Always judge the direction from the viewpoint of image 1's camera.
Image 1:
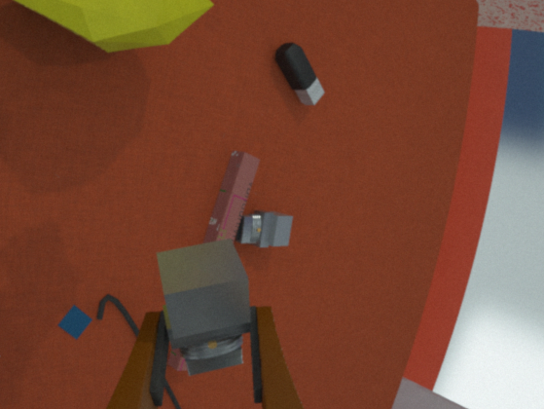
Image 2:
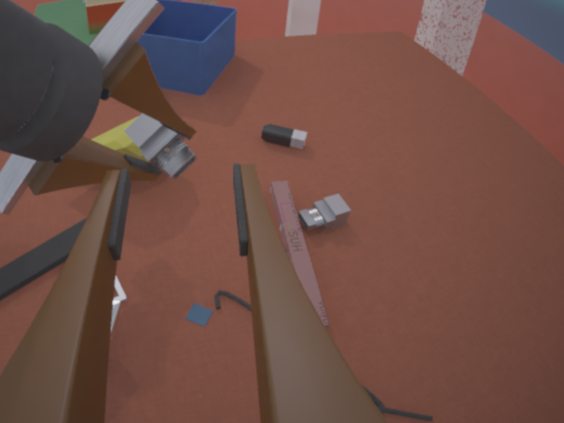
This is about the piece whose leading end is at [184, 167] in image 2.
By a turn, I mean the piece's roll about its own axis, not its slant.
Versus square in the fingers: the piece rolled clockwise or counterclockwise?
Counterclockwise
